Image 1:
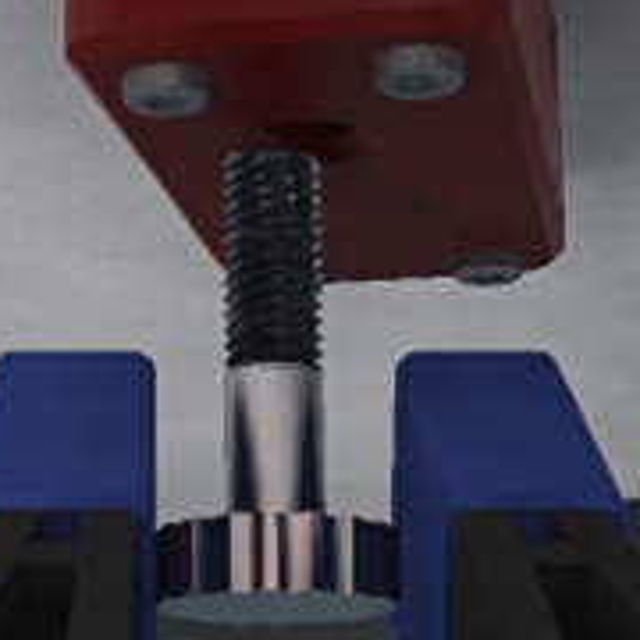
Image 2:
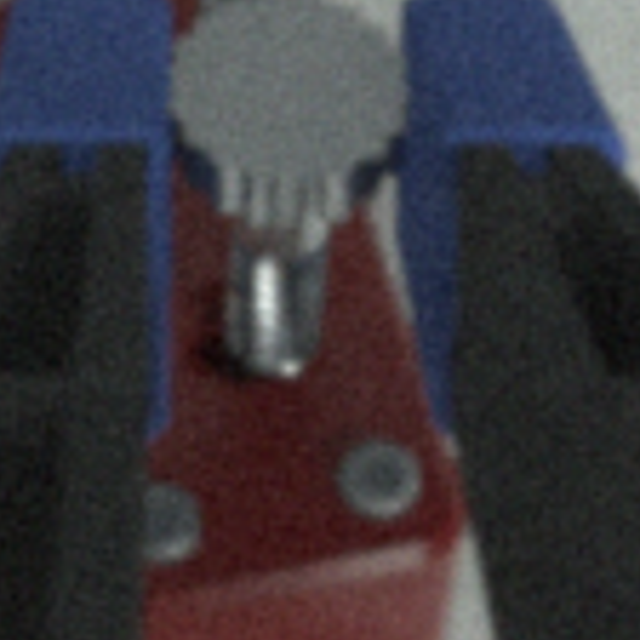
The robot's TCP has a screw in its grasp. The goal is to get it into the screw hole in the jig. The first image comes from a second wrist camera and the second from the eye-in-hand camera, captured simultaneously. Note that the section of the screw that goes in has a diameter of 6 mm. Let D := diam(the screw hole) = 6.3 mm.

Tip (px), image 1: (271, 160)
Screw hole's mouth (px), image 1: (308, 143)
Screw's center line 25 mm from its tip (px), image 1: (276, 576)
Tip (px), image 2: (275, 337)
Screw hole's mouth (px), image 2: (240, 330)
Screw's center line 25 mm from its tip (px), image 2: (287, 103)
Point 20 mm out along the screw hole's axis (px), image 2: (246, 150)
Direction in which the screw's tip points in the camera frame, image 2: [0.00, 0.69, 0.73]
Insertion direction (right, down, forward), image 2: [0.00, 0.69, 0.73]
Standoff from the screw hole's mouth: 2 mm
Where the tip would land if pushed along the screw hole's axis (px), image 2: (275, 349)
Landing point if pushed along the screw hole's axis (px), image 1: (271, 136)
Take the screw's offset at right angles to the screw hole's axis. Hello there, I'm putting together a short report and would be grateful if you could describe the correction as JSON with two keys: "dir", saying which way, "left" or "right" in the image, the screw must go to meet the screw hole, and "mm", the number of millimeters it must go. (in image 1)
{"dir": "right", "mm": 2}
